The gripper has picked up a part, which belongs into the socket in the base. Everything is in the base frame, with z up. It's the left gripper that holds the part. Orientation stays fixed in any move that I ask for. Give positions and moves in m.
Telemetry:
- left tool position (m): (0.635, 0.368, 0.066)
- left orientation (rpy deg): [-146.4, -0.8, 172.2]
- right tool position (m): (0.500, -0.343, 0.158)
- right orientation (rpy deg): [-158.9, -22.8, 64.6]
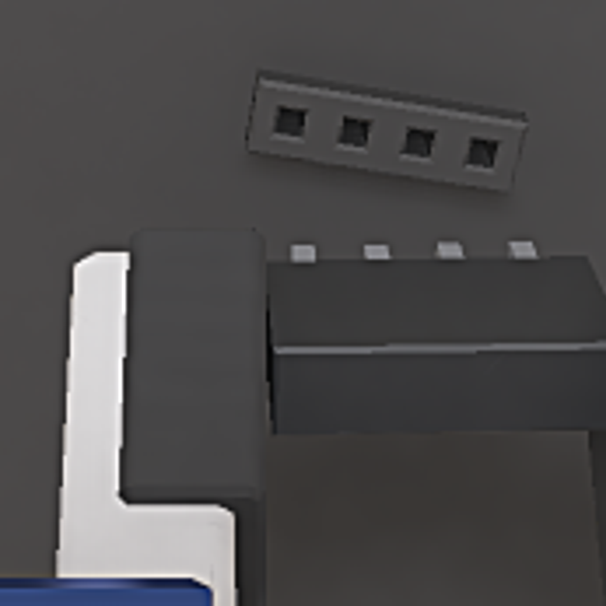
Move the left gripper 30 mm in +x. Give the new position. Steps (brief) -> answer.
Now at (0.635, 0.368, 0.066)
Move by (0.030, 0.000, 0.000)
x: 0.635 + 0.030 = 0.665
y: 0.368 + 0.000 = 0.368
z: 0.066 + 0.000 = 0.066
Final answer: (0.665, 0.368, 0.066)
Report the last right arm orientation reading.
[-158.9, -22.8, 64.6]
